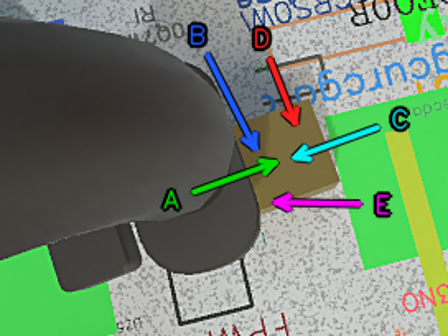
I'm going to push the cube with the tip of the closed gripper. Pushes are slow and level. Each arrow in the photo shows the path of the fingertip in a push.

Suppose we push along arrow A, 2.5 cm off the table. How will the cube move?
It slides along with almost no turn.
